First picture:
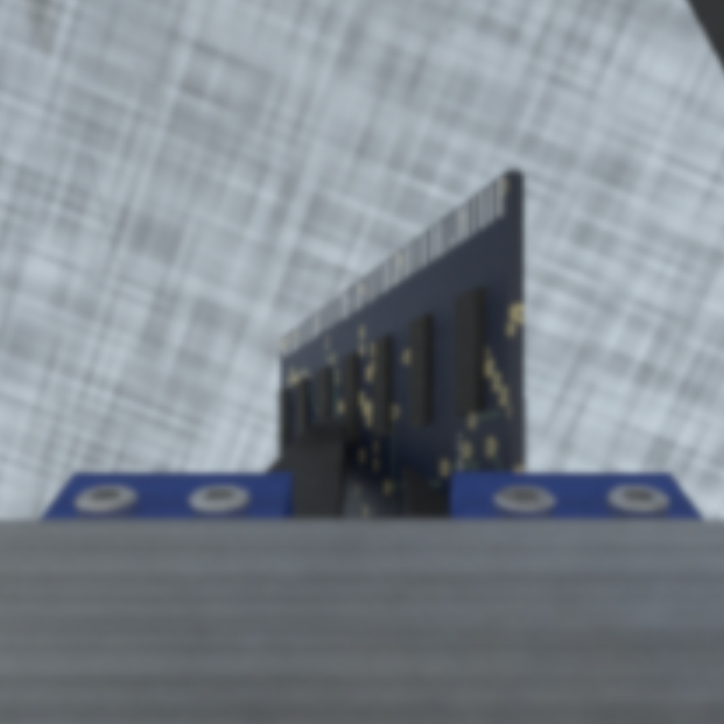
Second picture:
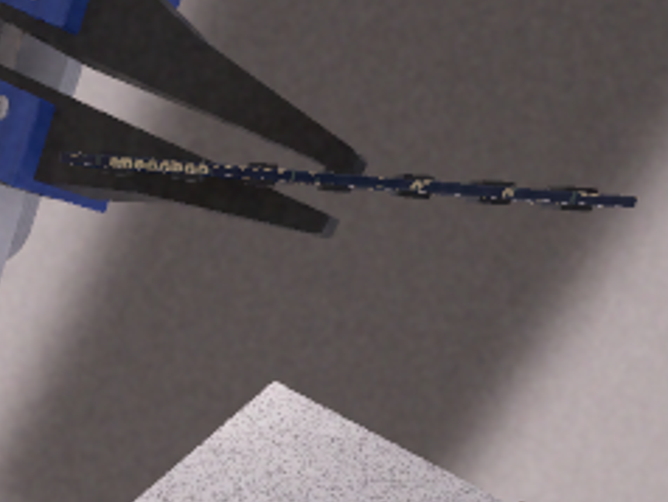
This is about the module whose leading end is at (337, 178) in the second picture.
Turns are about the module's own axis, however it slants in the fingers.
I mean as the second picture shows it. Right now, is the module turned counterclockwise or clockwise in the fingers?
Counterclockwise
